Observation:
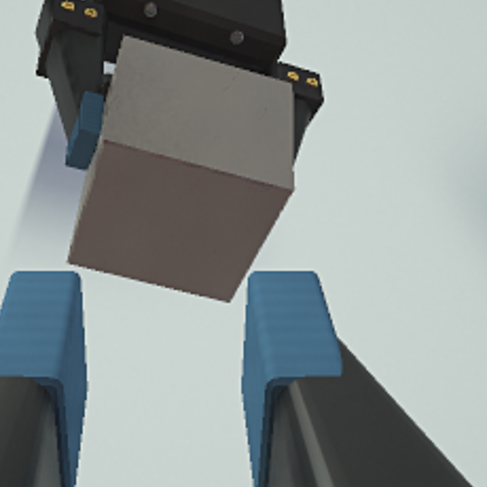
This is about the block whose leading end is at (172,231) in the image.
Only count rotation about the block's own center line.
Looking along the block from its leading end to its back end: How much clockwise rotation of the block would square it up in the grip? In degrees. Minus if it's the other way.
+4.5
